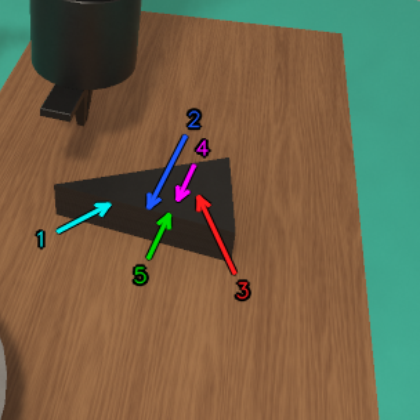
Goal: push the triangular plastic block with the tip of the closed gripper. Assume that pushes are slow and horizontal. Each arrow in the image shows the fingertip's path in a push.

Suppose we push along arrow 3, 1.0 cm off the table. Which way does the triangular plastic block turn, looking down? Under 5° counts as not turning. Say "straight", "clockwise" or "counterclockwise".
counterclockwise
